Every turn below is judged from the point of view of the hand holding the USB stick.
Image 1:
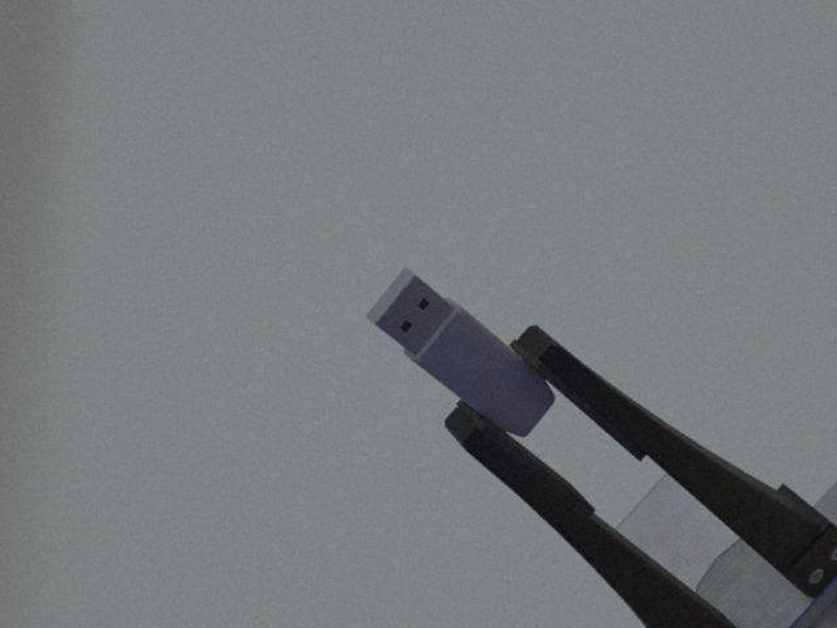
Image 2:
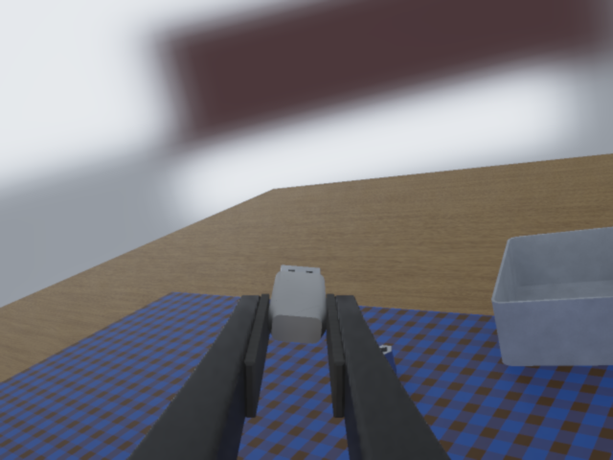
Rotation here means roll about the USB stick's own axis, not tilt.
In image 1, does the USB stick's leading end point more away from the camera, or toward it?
Toward

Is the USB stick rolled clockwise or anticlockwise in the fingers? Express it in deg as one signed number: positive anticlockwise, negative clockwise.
-5
